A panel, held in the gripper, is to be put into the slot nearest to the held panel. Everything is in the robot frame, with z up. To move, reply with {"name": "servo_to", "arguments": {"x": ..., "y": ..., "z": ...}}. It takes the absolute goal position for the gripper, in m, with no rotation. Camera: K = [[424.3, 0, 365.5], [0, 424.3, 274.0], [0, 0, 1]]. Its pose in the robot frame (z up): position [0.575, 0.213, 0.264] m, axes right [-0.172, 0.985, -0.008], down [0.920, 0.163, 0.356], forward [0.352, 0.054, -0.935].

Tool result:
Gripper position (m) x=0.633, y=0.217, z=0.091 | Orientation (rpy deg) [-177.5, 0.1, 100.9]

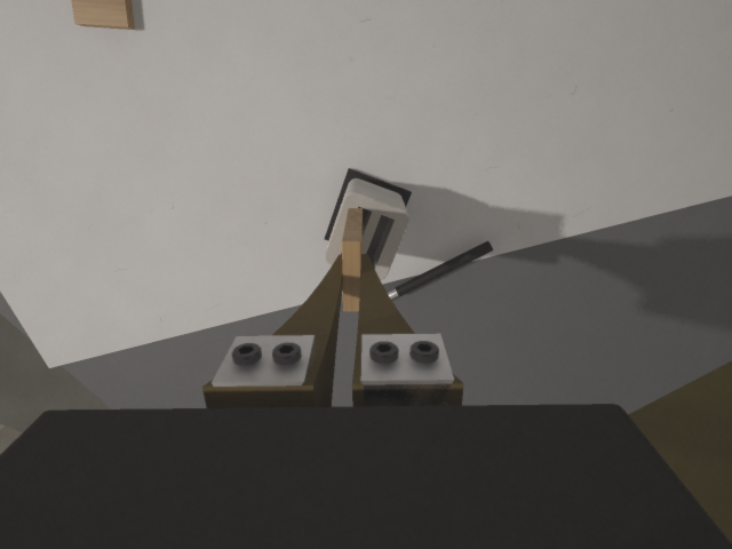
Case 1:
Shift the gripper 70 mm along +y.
{"name": "servo_to", "arguments": {"x": 0.633, "y": 0.287, "z": 0.091}}
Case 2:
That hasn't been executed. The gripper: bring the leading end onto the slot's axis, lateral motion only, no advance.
{"name": "servo_to", "arguments": {"x": 0.633, "y": 0.217, "z": 0.091}}
